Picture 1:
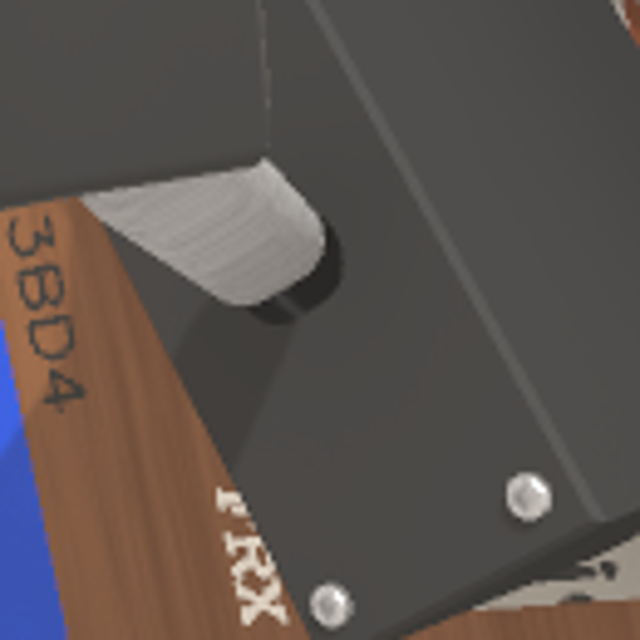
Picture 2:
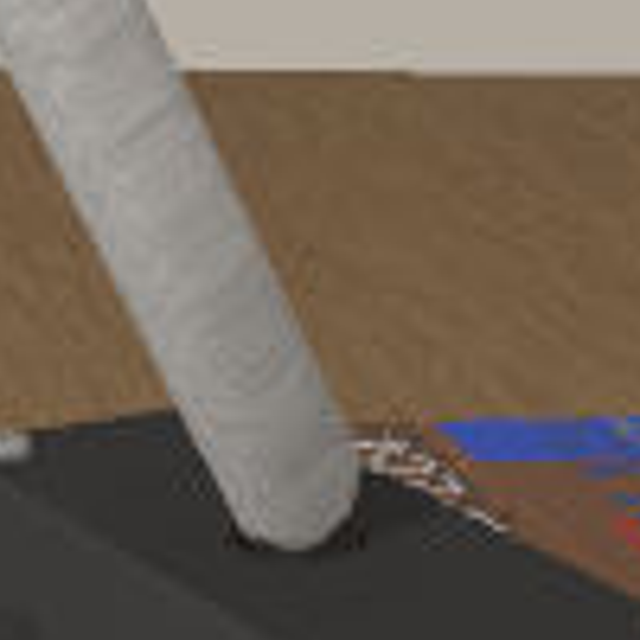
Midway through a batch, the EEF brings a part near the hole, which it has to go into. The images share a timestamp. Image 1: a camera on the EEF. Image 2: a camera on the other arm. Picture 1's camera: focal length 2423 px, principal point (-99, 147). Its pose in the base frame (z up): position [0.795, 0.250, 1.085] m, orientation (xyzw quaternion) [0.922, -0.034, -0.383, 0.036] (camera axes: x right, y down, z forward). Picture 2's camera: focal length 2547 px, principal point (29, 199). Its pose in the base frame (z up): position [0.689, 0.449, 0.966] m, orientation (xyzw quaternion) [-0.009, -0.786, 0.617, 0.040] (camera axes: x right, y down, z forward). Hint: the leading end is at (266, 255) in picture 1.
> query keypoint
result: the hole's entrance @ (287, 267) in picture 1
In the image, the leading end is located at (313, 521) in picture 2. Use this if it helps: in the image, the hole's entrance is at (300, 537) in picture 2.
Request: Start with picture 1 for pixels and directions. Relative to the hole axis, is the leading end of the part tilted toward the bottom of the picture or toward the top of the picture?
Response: Down
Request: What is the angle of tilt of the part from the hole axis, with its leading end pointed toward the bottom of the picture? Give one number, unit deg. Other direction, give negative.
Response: +9
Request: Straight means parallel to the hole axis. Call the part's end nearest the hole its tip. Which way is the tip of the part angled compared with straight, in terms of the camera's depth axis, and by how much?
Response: Away from the camera, 30°
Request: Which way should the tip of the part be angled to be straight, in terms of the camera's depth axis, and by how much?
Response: Toward the camera, 30°
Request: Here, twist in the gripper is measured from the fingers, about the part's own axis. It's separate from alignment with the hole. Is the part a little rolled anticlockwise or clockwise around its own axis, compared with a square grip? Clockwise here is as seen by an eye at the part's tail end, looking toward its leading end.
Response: Anticlockwise
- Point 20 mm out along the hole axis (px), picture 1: (167, 292)
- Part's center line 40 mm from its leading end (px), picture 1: (198, 196)
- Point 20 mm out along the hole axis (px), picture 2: (316, 335)
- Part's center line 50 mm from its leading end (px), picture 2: (104, 92)
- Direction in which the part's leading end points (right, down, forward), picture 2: [0.41, 0.79, 0.46]
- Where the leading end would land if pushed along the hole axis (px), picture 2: (312, 543)
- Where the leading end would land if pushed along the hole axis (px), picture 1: (279, 252)
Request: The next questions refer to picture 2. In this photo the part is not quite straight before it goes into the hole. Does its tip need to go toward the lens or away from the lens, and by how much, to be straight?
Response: Toward the lens, 21°
